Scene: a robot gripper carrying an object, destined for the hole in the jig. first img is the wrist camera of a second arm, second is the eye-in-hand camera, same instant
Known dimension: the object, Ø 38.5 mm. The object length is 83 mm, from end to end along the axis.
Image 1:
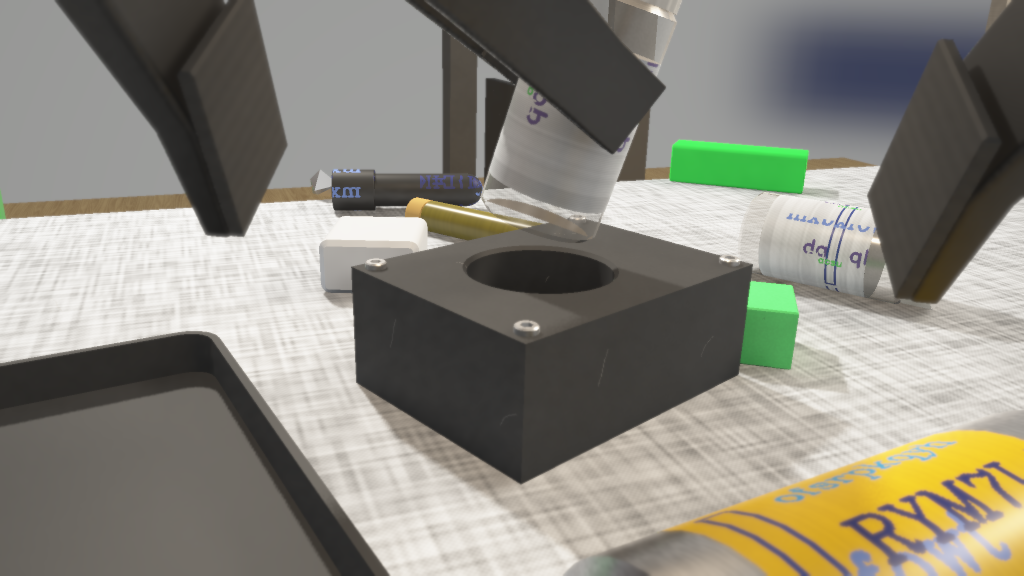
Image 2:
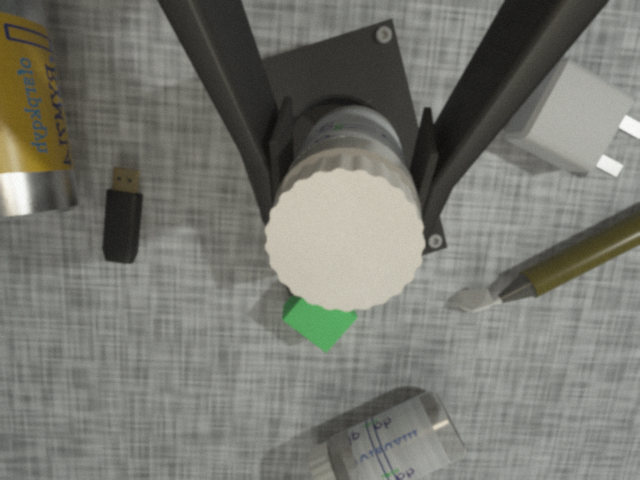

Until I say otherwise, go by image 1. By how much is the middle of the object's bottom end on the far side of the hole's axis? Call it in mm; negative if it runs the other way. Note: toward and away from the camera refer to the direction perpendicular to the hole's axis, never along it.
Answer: 4.4
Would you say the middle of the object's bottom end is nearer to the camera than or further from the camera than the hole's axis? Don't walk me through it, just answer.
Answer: further
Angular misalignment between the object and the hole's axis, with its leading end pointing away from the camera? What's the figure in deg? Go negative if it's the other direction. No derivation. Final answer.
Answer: 0.6
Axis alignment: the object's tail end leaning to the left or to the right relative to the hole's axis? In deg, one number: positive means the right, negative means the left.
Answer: 16.9
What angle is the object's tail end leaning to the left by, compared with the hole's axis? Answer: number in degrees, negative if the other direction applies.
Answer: -16.9
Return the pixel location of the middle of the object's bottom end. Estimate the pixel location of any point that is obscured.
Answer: (536, 220)
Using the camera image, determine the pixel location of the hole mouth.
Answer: (540, 267)
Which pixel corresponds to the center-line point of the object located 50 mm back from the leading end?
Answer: (591, 65)
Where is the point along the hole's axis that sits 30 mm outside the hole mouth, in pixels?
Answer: (544, 174)
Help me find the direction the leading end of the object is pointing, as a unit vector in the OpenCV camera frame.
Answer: [-0.31, 0.89, 0.34]
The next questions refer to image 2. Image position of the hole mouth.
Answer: (337, 152)
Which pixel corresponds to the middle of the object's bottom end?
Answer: (352, 153)
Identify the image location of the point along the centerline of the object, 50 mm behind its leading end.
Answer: (348, 195)
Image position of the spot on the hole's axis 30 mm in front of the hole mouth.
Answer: (345, 152)
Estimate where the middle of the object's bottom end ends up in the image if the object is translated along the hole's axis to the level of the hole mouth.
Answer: (348, 153)
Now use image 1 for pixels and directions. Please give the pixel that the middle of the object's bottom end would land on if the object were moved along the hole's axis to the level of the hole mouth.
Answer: (534, 263)
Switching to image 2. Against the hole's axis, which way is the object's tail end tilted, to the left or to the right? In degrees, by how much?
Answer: left, 8.4 deg
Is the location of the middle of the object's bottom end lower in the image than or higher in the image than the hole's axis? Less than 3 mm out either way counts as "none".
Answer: none
